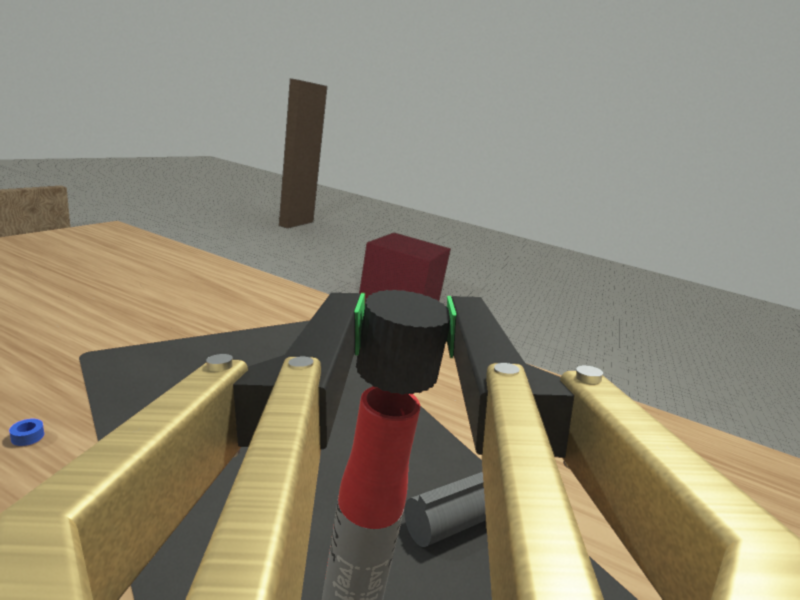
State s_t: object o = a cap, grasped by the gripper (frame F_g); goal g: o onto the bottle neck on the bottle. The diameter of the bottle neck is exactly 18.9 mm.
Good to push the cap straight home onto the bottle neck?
Yes. It's lined up and straight, so push it straight on.
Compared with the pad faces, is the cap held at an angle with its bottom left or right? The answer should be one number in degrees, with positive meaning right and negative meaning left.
-8.1
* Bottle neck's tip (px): (391, 400)
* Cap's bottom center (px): (397, 370)
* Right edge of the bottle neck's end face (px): (420, 406)
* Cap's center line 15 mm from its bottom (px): (405, 326)
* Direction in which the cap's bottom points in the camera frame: [-0.16, 0.91, 0.38]
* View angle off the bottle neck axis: 55.9°
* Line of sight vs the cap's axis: 59.5°
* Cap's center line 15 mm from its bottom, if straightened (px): (405, 326)
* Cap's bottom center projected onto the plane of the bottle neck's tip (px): (391, 400)
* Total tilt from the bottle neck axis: 0.4°
